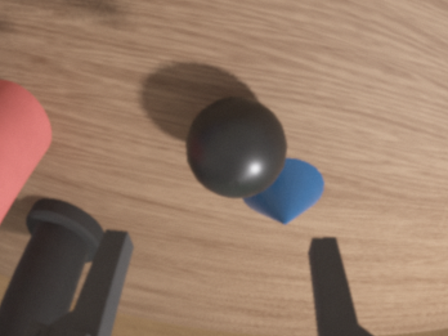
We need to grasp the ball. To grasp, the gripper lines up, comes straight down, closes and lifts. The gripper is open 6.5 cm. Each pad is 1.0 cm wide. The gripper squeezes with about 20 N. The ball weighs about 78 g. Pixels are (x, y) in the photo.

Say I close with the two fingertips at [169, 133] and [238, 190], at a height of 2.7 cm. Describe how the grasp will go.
A finger catches its edge, and pushes it aside.
